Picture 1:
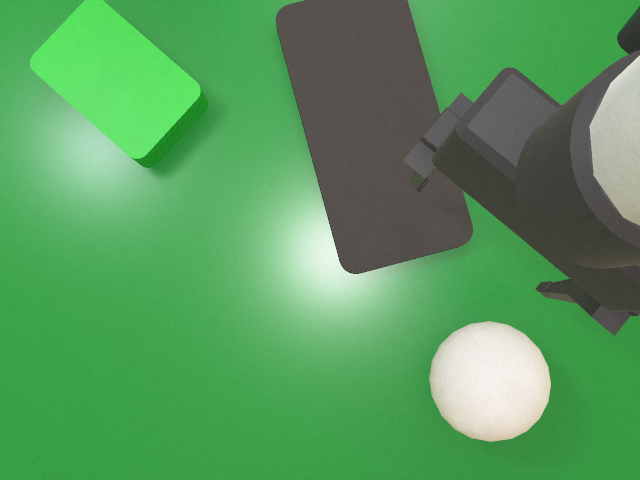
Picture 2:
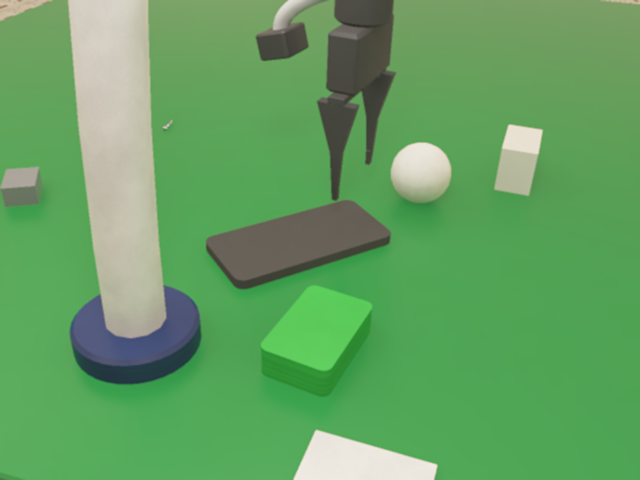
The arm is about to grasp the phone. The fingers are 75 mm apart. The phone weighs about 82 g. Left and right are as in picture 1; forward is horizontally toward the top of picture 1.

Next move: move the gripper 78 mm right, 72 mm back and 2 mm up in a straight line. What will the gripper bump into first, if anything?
Nothing
